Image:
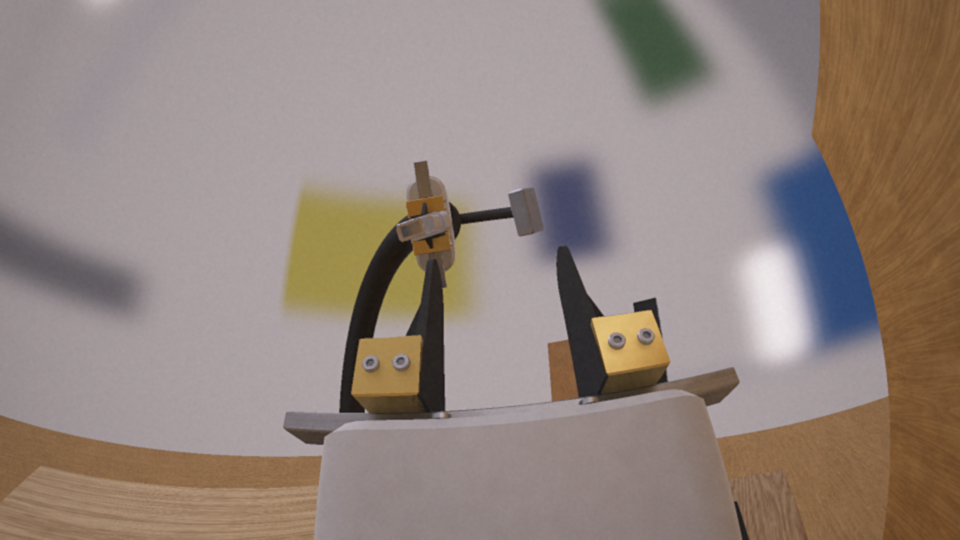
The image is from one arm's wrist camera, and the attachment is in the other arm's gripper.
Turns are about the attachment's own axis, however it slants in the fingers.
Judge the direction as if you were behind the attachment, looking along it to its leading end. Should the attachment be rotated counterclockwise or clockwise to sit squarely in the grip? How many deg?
9° counterclockwise
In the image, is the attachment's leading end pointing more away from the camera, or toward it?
Toward
